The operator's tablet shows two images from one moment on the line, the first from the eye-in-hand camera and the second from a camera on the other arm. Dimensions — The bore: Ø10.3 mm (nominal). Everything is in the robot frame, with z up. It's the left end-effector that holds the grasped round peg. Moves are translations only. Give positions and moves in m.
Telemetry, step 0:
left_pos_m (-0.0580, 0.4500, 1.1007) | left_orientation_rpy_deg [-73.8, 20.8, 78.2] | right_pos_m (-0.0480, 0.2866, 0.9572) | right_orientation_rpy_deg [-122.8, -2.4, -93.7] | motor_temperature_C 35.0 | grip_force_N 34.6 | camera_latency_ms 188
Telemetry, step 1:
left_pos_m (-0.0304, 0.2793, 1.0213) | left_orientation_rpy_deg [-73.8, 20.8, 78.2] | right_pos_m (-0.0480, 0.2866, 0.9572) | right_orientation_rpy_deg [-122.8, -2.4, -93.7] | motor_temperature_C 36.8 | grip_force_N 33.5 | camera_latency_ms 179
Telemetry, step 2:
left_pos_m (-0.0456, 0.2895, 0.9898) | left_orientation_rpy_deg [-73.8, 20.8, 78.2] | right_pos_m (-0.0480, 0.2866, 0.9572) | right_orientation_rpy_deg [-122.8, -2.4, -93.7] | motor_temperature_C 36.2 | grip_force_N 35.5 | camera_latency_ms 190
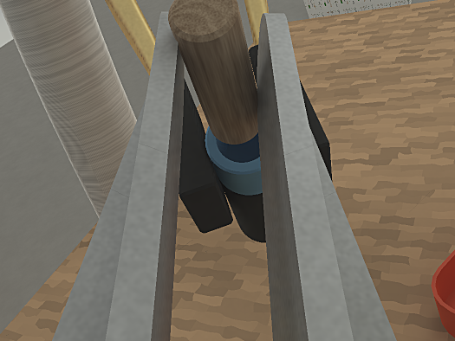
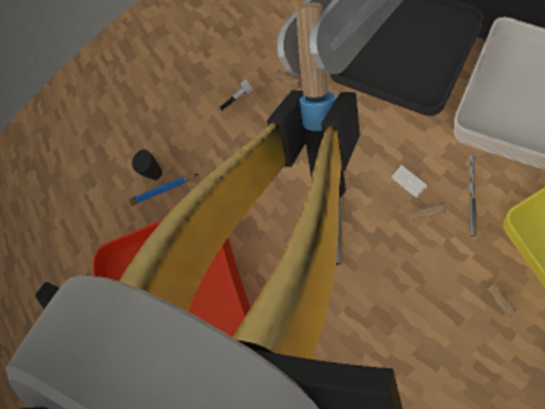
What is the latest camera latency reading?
190 ms

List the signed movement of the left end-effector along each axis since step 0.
(0.0124, -0.1605, -0.1109)

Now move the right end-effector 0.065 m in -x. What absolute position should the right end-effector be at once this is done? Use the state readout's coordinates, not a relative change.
(-0.1130, 0.2866, 0.9572)
